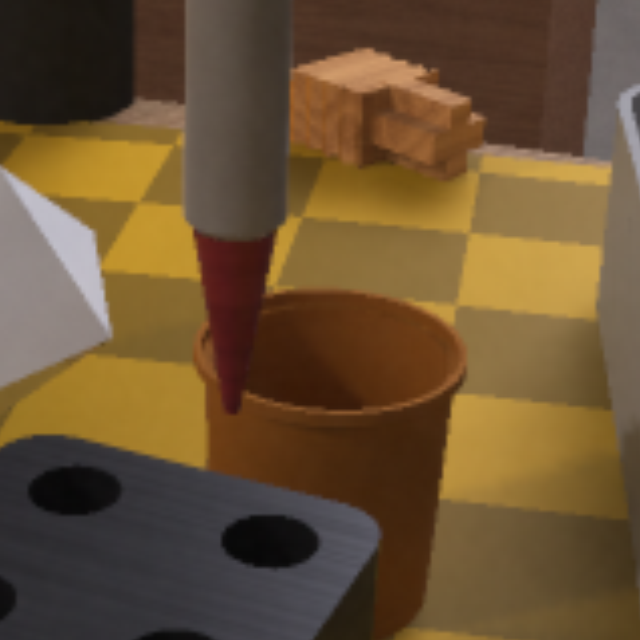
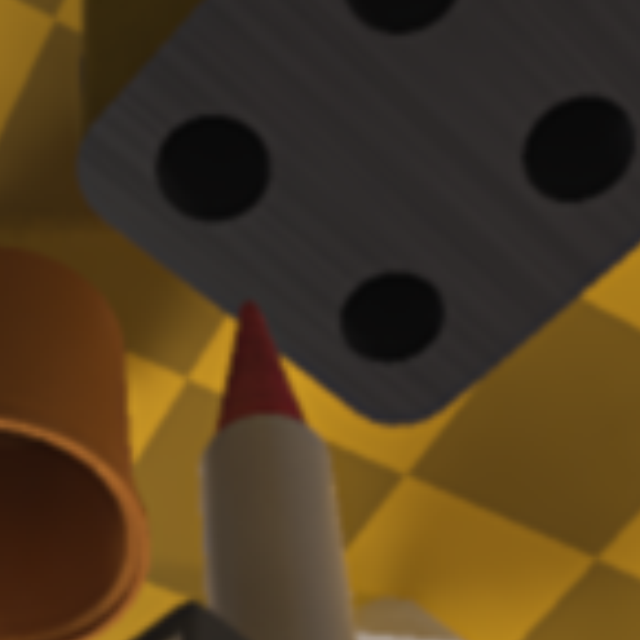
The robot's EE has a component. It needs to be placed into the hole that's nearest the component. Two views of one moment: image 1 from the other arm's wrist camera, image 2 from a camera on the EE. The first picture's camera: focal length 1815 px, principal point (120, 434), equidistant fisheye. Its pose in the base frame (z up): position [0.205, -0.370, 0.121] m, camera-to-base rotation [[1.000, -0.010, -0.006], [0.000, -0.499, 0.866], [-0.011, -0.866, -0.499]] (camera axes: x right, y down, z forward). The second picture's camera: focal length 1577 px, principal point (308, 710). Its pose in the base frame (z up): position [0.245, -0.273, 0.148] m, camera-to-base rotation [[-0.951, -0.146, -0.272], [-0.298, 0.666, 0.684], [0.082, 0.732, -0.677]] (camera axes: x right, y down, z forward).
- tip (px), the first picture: (231, 410)
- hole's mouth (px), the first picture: (270, 540)
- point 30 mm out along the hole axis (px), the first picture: (278, 295)
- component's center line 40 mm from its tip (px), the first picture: (237, 59)
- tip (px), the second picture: (249, 309)
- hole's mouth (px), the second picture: (213, 169)
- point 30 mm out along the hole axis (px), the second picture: (228, 355)
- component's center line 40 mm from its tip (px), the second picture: (279, 613)
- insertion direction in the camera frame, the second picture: [-0.08, -0.73, 0.68]
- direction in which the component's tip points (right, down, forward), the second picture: [-0.08, -0.73, 0.68]
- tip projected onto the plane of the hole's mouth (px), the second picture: (241, 231)
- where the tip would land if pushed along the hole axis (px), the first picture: (229, 514)

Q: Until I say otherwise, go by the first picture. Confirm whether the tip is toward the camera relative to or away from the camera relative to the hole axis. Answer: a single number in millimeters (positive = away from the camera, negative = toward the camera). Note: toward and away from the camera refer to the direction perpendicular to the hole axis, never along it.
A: 5

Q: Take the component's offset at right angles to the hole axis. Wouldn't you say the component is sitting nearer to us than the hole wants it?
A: No
